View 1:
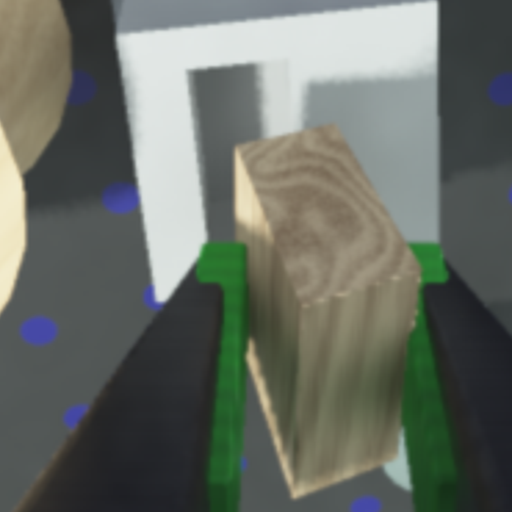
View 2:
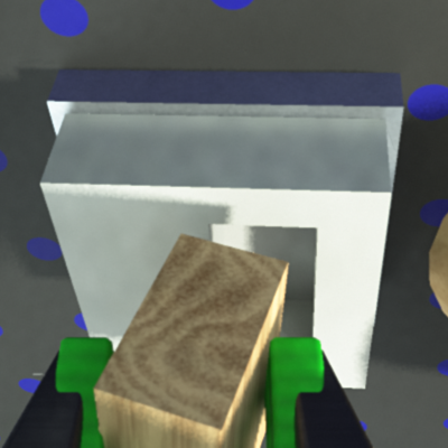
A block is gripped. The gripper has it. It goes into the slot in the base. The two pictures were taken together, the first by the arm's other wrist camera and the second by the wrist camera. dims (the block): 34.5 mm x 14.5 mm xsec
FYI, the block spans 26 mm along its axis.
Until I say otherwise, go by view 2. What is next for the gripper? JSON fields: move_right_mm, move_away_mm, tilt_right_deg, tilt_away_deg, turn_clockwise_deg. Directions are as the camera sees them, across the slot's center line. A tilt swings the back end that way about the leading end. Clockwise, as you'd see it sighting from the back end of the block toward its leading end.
{"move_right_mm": 4.8, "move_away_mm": 4.2, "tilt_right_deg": 14, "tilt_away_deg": 5, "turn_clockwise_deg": -4}

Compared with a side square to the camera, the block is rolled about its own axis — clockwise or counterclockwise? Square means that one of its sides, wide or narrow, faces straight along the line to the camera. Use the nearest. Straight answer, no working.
Counterclockwise
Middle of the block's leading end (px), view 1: (283, 225)
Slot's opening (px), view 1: (247, 163)
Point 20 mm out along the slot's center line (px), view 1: (255, 262)
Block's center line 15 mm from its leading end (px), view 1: (321, 313)
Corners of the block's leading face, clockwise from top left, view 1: (234, 144), (334, 121), (324, 295), (235, 321)
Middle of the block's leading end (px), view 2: (229, 332)
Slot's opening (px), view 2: (265, 301)
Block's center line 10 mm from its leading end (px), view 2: (205, 388)
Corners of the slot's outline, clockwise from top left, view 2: (208, 224), (317, 227), (312, 364), (223, 359)
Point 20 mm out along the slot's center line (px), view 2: (256, 421)
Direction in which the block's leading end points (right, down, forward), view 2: [0.33, -0.60, 0.72]
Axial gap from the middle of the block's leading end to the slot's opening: 9.0 mm
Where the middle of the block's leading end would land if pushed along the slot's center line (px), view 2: (235, 281)
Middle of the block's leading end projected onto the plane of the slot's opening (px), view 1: (277, 184)
